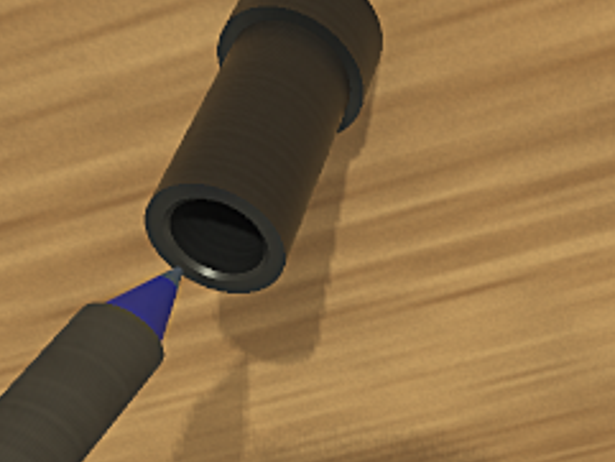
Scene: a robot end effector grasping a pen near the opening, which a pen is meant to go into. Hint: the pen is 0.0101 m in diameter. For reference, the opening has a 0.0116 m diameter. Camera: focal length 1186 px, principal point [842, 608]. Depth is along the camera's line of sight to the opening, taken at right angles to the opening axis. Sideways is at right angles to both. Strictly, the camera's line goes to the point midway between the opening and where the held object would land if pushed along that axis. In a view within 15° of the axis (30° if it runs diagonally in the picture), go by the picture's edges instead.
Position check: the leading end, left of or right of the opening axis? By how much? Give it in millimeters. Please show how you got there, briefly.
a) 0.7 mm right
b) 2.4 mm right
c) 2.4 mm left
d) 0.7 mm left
Leading end at [179, 270], opening at [216, 240]
Gap along the axis ≈ 6.2 mm
Pushed straight in, it lands at [192, 241]
Its miss has a component of 21.1 px left
Scale that way ≈ 8.81 px/mm
Offset = 21.1 / 8.81 = 2.4 mm
Final answer: c

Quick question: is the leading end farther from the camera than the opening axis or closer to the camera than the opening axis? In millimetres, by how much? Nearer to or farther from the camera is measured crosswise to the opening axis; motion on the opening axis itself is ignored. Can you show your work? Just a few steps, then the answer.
Leading end at [179, 270], opening at [216, 240]
Gap along the axis ≈ 6.2 mm
Pushed straight in, it lands at [192, 241]
Its miss has a component of 11.2 px farther from the camera
Scale that way ≈ 5.63 px/mm
Offset = 11.2 / 5.63 = 2.0 mm
Final answer: farther, 2.0 mm

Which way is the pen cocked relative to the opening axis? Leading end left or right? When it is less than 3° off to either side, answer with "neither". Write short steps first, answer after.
Leading end at [179, 270]
30 mm back along its center line: [51, 418]
If it were straight, that would be at [102, 430]
The difference has a component of 51.9 px left
At about 10.45 px/mm, that's 51.9 / 10.45 = 5.0 mm
Its tail end leans asin(5.0 / 30) = 10° that way, so its leading end points right
Final answer: right
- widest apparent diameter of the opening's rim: 102 px
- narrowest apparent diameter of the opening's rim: 65 px
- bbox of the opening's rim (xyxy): [167, 202, 263, 276]
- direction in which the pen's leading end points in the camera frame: [0.12, -0.75, 0.65]
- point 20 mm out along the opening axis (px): [171, 338]
